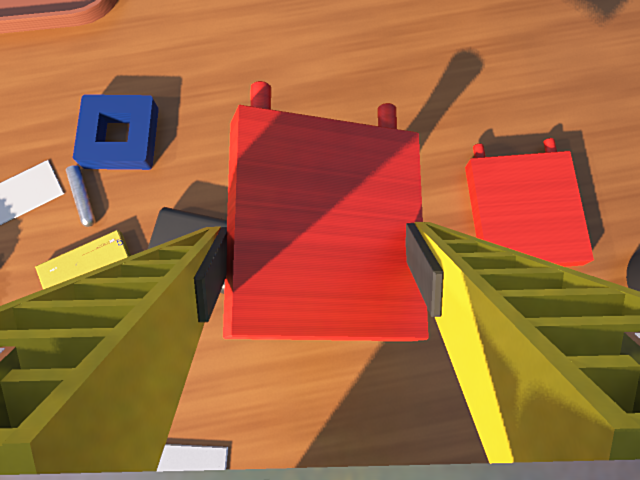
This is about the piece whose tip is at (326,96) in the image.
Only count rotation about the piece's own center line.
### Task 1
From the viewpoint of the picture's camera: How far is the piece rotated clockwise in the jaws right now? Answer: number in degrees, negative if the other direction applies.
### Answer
19.8
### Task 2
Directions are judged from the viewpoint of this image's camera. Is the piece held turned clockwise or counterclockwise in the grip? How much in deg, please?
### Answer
clockwise, 19.8°
